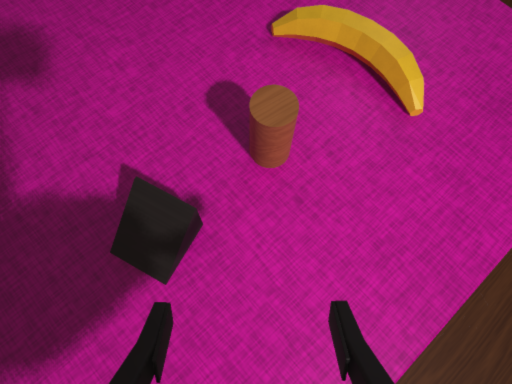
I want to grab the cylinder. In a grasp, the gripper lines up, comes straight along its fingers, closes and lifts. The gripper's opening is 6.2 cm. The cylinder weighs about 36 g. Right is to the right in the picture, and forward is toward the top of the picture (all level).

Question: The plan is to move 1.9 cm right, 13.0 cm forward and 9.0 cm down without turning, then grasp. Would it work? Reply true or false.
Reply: true

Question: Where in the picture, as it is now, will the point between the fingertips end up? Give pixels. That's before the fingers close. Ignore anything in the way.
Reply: (277, 134)

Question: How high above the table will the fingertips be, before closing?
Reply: 3.8 cm
